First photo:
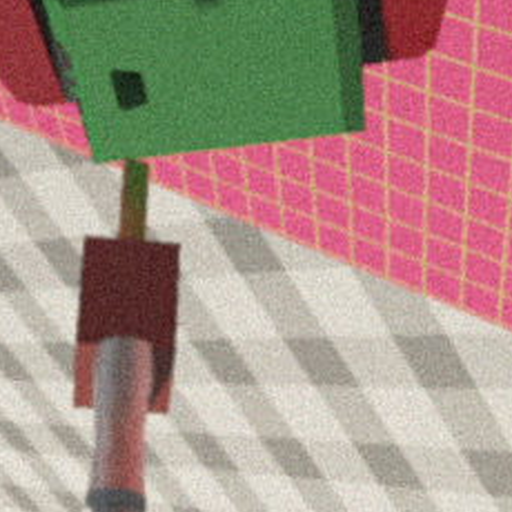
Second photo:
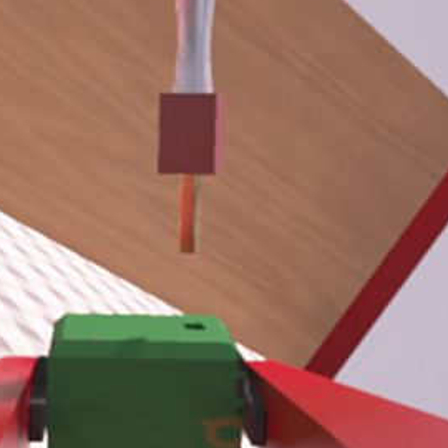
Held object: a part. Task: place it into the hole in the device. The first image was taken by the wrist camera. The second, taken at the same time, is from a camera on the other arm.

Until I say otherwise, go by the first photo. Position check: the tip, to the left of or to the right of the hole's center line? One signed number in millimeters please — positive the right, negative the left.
1
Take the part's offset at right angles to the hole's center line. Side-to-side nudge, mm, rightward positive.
-1 mm
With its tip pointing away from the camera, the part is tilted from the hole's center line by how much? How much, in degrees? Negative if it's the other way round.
0
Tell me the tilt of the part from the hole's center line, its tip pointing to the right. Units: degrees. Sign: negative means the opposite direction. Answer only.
0
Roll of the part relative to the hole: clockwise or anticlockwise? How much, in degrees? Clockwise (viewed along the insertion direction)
clockwise, 15°
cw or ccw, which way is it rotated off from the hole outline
cw
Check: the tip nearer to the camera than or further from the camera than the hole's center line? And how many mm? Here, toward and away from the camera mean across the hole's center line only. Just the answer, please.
0 mm
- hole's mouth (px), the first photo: (129, 89)
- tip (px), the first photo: (135, 175)
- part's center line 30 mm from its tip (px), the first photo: (117, 463)
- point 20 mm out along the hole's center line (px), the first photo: (117, 258)
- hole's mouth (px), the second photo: (194, 326)
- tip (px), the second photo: (188, 251)
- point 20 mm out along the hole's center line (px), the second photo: (198, 186)
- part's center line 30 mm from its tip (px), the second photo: (194, 34)
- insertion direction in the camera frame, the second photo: [-0.02, 0.99, 0.13]
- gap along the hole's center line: 11 mm
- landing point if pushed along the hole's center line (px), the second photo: (186, 326)
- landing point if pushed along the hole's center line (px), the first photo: (141, 87)
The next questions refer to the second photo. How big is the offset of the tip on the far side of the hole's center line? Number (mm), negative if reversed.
0
